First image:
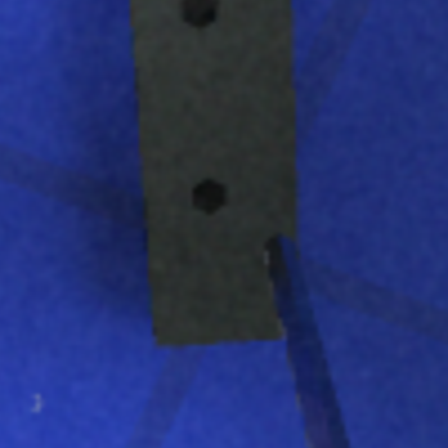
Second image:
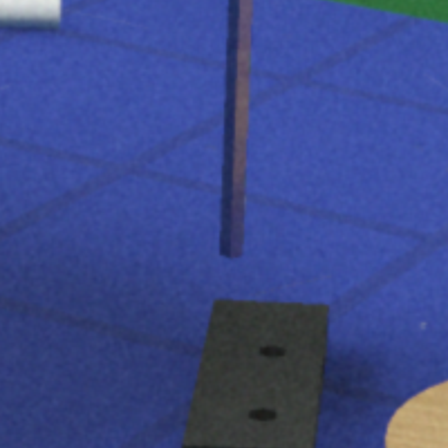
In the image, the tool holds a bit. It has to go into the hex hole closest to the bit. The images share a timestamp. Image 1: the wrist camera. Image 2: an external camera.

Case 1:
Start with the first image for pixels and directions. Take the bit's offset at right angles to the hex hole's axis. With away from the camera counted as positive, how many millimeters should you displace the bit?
-1.3 mm

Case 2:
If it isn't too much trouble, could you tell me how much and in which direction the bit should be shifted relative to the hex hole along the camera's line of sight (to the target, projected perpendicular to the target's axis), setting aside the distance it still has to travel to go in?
1.3 mm toward the camera

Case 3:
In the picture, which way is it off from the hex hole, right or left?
right

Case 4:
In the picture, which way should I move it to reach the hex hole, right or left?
left

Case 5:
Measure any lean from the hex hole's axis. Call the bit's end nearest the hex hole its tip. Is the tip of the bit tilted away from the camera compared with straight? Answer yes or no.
yes

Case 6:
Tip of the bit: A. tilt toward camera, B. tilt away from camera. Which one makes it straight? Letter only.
A
